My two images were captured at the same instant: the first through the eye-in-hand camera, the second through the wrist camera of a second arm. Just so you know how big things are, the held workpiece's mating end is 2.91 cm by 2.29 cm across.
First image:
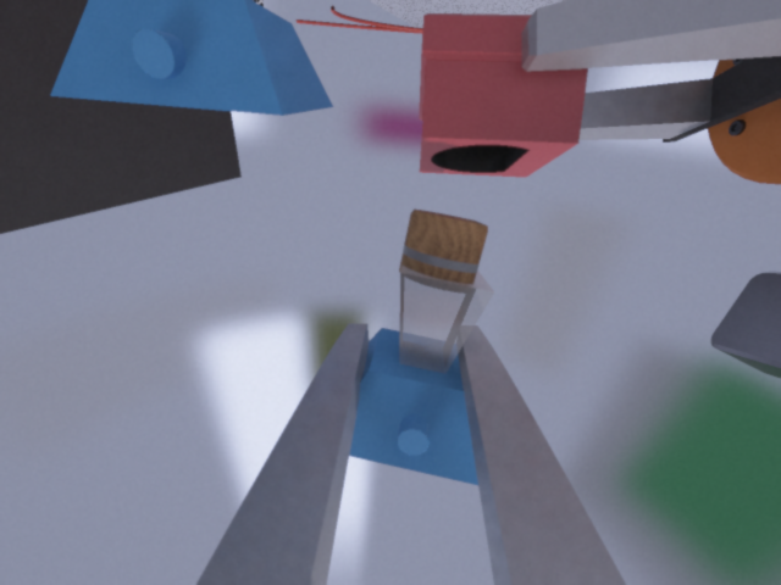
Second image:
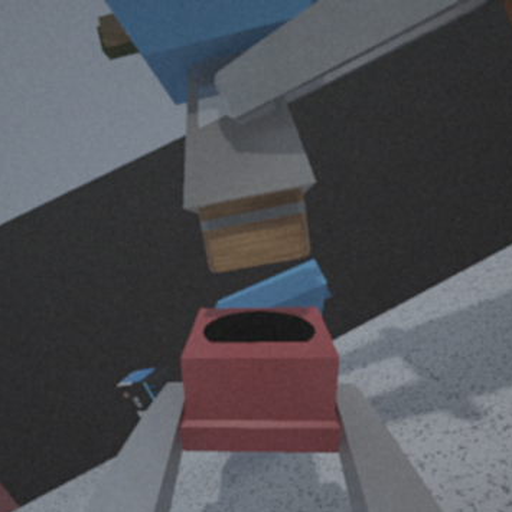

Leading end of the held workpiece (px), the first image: [456, 217]
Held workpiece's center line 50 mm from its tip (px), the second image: [228, 67]

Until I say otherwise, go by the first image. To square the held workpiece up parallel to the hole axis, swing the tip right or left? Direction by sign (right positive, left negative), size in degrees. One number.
-9

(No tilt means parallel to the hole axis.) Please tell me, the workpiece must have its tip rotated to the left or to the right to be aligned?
To the left.
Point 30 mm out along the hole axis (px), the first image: [474, 257]
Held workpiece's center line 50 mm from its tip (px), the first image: [422, 356]
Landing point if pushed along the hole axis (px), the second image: [259, 320]

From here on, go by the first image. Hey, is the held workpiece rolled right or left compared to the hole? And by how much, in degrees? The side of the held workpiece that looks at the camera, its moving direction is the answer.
0°
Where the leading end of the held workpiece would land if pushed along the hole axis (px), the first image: [461, 159]
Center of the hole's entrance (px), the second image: [258, 328]

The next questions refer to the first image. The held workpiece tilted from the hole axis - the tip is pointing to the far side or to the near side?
Near side

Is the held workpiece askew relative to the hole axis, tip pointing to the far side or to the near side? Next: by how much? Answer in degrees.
Near side, 8°

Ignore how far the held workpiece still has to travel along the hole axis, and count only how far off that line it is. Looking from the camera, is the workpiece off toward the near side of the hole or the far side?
Near side
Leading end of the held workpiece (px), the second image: [259, 263]
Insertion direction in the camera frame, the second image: [0.04, 0.91, 0.40]

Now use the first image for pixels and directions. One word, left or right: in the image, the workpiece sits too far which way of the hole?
left
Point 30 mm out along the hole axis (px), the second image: [257, 221]
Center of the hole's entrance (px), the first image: [483, 160]
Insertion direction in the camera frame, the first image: [0.06, -0.99, -0.13]
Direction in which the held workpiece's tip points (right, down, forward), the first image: [0.19, -0.94, -0.29]
